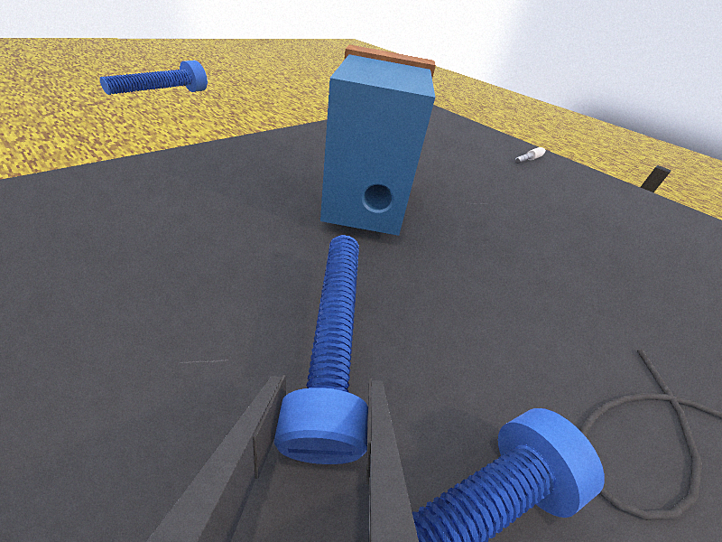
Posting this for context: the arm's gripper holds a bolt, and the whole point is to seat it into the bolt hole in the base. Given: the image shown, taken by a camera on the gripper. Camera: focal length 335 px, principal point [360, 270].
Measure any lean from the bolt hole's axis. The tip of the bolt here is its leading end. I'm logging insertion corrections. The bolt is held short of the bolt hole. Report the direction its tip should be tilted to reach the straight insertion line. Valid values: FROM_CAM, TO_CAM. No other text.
FROM_CAM
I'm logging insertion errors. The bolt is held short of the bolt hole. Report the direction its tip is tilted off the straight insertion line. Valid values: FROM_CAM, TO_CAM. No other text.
TO_CAM
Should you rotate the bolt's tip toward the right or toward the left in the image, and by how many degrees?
Toward the right, 5°
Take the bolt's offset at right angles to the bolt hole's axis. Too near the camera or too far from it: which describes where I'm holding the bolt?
Too far from it.
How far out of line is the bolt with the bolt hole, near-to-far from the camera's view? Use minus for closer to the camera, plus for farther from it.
+10 mm
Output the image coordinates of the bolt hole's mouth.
[377, 198]
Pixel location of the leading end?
[344, 246]
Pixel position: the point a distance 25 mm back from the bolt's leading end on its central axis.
[340, 280]
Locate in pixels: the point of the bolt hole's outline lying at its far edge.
[374, 210]
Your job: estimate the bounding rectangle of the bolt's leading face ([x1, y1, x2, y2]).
[330, 235, 357, 255]
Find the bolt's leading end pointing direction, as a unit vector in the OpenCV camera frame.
[0.04, -0.72, 0.70]
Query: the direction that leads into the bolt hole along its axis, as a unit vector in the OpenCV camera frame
[0.12, -0.66, 0.75]
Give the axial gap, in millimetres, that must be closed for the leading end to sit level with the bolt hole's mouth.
38 mm
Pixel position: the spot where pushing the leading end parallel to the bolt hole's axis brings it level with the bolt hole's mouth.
[353, 208]
